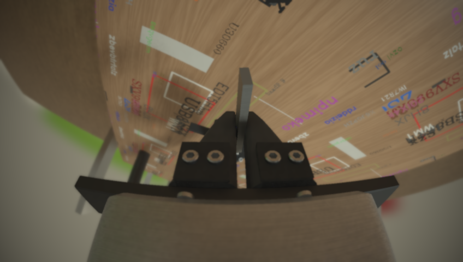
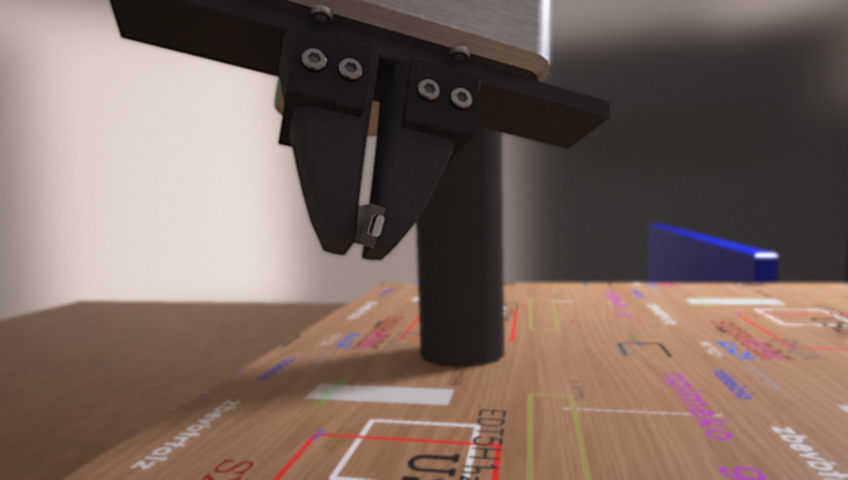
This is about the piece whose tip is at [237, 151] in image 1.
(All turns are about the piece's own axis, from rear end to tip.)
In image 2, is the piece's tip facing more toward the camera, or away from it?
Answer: Toward

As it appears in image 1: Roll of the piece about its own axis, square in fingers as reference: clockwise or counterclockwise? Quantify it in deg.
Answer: Counterclockwise, 6.1°

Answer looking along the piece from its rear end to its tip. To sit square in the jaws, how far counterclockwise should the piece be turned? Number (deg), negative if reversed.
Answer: -6.1

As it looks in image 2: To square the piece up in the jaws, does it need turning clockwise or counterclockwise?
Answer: Counterclockwise
